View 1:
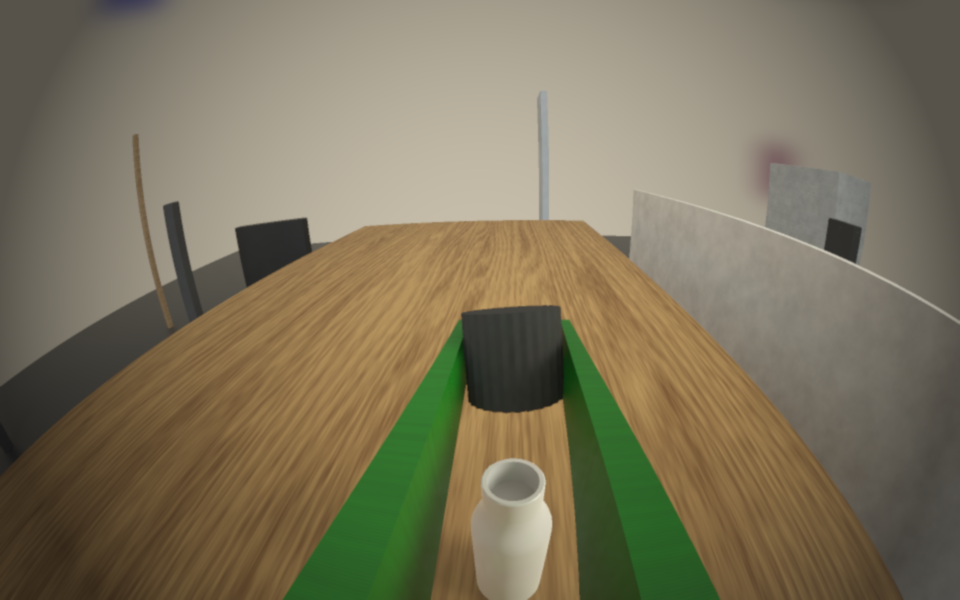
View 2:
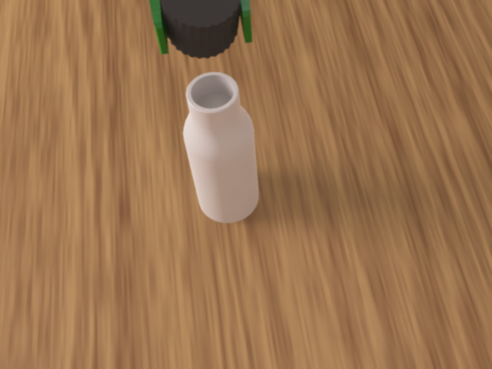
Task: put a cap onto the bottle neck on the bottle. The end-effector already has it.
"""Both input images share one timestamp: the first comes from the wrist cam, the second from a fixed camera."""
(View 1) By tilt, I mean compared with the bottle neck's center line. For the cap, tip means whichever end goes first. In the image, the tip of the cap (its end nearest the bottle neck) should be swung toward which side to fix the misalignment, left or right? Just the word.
left

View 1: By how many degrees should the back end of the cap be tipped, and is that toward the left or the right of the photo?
4°, toward the right.

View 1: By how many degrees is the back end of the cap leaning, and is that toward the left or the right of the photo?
4°, toward the left.

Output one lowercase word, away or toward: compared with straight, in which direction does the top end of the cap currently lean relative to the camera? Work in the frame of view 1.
away
